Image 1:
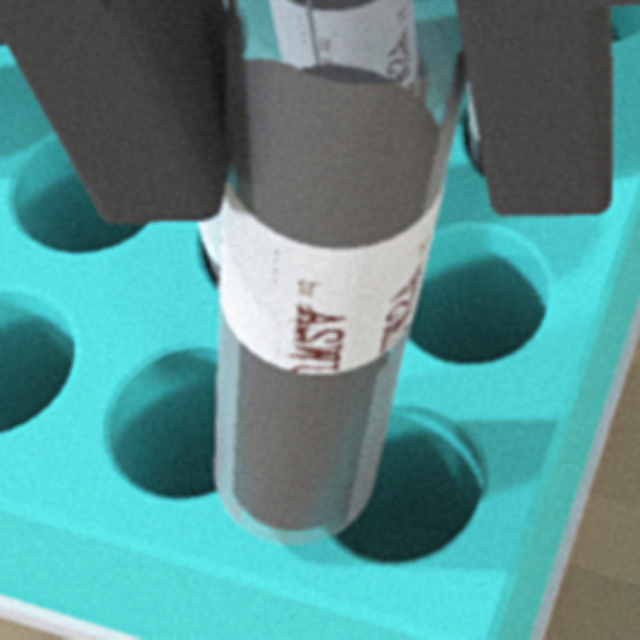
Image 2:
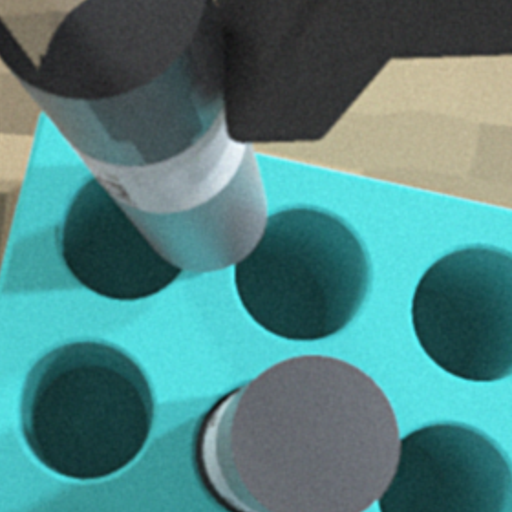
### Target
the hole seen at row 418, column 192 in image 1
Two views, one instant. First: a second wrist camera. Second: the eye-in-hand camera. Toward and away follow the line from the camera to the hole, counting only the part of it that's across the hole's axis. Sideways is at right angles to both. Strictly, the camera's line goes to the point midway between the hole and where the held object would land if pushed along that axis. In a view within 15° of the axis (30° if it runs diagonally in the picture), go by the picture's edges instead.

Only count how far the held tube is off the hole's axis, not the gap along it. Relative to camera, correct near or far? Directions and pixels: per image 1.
Far

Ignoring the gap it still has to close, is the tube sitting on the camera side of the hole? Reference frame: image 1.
Yes

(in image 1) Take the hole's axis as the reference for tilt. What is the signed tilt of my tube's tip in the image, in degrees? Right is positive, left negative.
-8°

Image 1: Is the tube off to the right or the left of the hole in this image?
The right

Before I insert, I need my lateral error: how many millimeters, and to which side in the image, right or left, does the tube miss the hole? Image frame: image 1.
13 mm, right

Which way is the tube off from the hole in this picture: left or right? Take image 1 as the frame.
right
